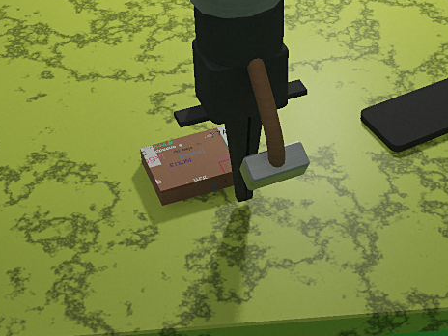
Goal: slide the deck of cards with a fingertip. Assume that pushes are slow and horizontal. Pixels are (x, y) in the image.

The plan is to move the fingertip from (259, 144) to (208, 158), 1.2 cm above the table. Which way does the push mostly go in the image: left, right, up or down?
left

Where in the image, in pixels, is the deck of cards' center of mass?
(197, 163)

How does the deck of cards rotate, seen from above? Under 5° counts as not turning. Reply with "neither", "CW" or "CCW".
neither
